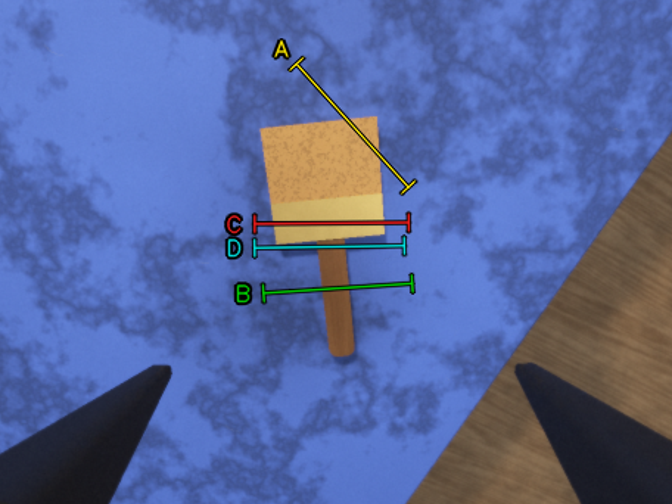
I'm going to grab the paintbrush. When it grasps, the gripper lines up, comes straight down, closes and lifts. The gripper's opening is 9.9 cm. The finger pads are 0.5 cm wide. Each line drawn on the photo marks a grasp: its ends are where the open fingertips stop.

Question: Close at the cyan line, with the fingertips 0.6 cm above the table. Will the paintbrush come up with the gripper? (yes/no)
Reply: yes
